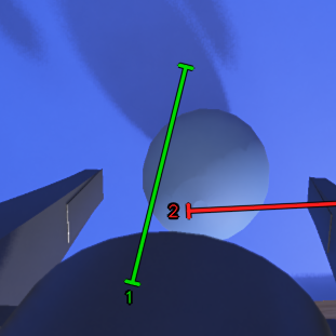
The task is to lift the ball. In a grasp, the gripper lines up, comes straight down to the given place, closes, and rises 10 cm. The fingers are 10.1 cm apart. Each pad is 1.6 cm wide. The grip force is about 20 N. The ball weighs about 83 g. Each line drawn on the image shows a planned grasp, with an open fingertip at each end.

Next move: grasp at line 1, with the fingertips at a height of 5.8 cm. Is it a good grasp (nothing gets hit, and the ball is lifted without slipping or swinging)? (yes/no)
no
